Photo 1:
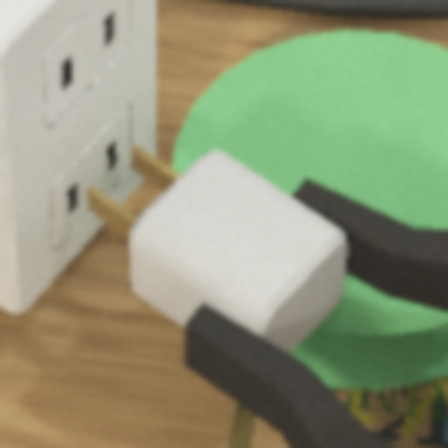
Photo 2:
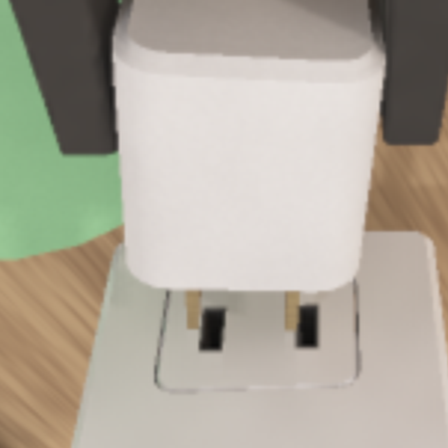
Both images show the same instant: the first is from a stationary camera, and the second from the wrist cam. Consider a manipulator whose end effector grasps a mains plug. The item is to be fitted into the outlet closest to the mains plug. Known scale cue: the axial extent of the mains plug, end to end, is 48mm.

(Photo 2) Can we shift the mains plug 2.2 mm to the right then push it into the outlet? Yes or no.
No. Tilt the mains plug's rear end 5.2° to the left, pivoting on its tip. Then make that move, and slide it straight in.
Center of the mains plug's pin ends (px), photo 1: (110, 176)
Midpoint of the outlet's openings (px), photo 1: (92, 177)
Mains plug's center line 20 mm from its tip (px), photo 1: (190, 230)
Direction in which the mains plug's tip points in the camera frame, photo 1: [-0.77, -0.52, 0.38]
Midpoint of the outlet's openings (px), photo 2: (260, 327)
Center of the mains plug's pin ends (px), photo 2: (242, 314)
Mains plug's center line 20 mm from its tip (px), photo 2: (246, 201)
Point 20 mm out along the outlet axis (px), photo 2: (250, 216)
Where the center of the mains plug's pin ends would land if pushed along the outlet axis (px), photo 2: (244, 328)
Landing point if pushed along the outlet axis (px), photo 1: (99, 169)
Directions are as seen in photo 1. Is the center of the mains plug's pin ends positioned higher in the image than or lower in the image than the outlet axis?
Higher
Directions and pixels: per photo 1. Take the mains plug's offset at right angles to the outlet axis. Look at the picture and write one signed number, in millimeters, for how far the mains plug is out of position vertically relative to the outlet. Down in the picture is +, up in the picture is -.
-1.9 mm
